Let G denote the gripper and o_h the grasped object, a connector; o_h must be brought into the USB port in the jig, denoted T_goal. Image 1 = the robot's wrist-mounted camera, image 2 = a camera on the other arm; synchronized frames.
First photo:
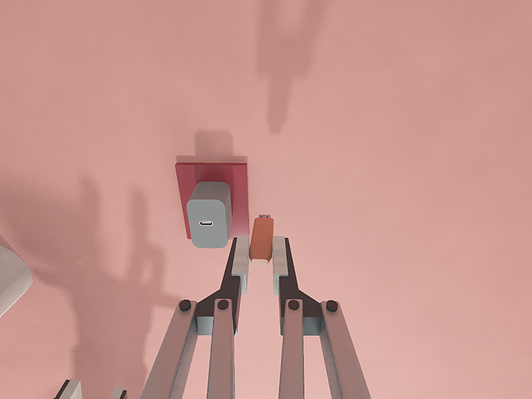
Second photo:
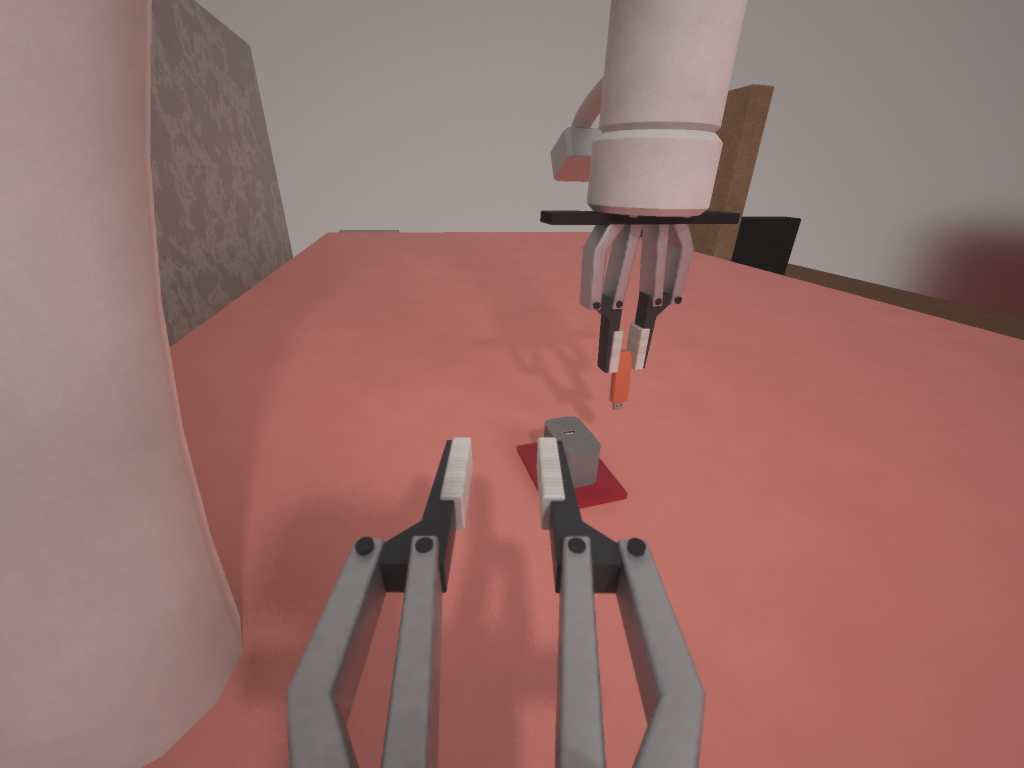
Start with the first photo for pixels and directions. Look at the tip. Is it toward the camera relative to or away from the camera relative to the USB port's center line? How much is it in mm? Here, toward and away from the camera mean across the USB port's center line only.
Toward, 19.3 mm

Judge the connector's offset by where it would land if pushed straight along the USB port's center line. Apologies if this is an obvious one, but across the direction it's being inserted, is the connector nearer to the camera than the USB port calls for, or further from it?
nearer

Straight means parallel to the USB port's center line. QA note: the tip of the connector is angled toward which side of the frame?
Right

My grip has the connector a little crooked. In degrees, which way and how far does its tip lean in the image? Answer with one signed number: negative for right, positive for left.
-3°

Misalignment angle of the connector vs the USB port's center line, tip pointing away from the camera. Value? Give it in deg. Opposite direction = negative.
-1
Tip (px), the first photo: x=264, y=215
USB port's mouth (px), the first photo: x=206, y=223
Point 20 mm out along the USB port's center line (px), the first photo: x=199, y=240
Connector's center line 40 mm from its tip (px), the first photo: x=260, y=255
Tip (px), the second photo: x=617, y=408
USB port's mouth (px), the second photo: x=569, y=432
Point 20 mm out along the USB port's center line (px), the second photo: x=571, y=406
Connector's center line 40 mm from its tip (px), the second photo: x=622, y=358
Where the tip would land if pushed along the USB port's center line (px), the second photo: x=616, y=416
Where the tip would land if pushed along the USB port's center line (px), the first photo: x=264, y=211

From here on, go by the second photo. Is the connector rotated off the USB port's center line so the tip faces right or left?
Right

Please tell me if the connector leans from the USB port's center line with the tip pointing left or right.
Right
